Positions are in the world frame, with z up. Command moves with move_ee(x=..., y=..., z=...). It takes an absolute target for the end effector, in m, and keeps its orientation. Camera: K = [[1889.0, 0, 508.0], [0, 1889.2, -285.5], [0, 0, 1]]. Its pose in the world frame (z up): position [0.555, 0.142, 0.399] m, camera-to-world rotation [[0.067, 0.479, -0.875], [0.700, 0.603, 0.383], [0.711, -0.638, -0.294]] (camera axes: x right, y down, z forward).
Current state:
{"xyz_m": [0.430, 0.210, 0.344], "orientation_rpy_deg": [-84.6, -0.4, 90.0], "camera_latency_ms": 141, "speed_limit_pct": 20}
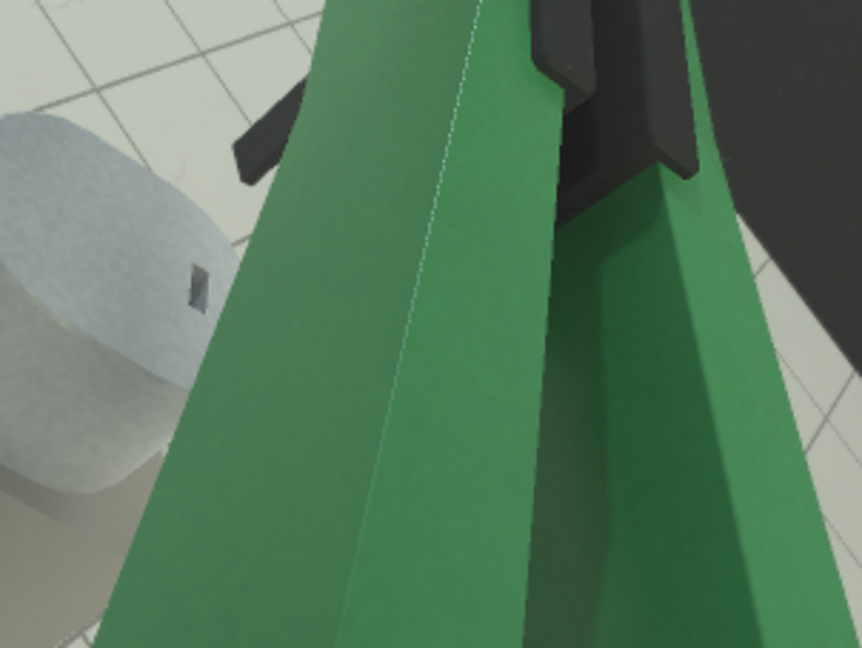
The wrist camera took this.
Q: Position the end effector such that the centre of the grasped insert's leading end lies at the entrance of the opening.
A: move_ee(x=0.435, y=0.214, z=0.335)
